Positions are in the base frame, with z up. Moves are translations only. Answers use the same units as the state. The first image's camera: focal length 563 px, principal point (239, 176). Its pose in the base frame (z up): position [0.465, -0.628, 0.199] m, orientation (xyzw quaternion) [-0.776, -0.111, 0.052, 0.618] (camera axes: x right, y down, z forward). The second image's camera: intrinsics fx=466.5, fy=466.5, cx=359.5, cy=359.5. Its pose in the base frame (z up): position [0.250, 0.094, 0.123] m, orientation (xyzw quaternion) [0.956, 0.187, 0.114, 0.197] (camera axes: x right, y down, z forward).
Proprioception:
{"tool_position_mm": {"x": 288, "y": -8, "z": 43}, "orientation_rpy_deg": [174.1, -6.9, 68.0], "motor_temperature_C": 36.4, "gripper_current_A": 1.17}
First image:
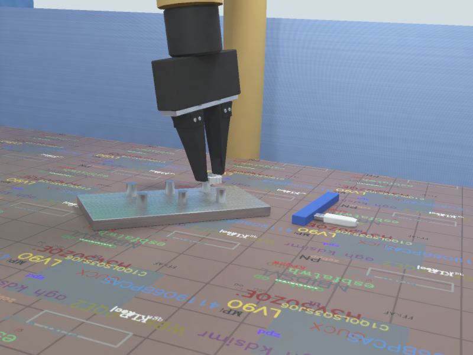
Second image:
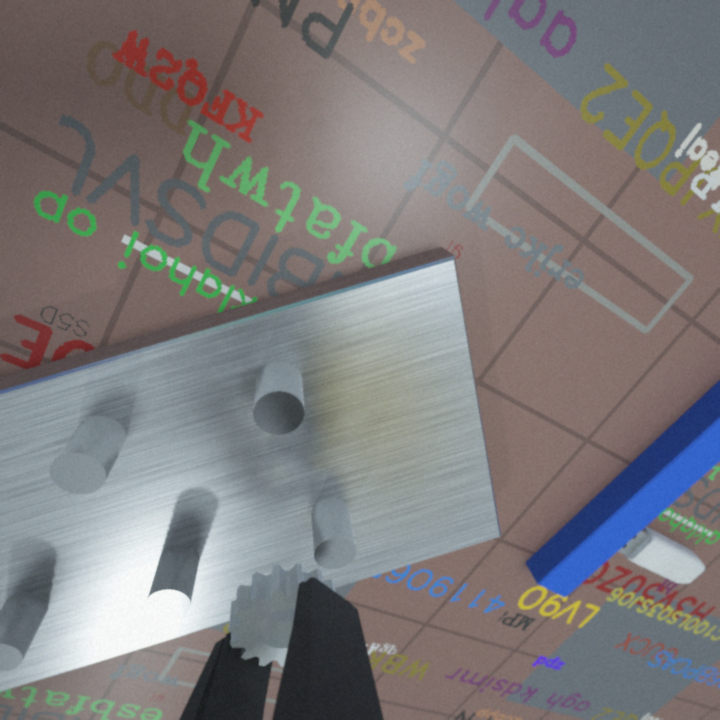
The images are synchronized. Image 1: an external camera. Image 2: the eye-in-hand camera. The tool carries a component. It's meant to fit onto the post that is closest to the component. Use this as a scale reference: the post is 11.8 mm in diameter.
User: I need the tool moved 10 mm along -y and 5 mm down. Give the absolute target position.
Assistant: {"x": 288, "y": -18, "z": 38}
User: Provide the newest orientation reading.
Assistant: [174.1, -6.9, 68.0]
